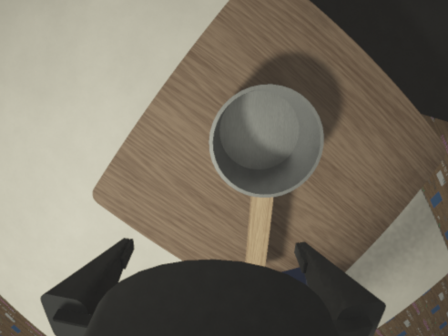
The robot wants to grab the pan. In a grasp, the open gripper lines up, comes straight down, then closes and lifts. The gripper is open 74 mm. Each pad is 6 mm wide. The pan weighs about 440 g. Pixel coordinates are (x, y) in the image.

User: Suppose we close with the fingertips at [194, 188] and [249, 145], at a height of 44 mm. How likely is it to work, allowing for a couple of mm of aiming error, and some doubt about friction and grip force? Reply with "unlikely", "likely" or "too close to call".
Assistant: likely
